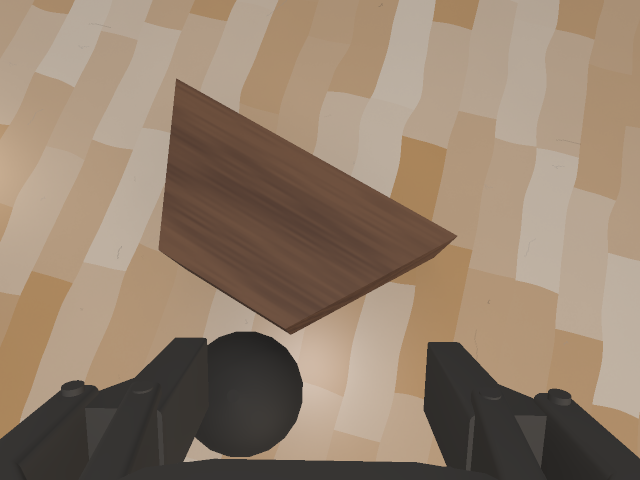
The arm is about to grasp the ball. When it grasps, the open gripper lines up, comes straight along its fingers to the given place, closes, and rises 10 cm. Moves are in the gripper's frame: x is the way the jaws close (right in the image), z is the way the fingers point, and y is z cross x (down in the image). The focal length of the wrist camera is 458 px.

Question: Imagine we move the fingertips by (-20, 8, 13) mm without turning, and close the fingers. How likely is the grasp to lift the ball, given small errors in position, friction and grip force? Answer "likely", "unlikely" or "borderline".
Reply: borderline
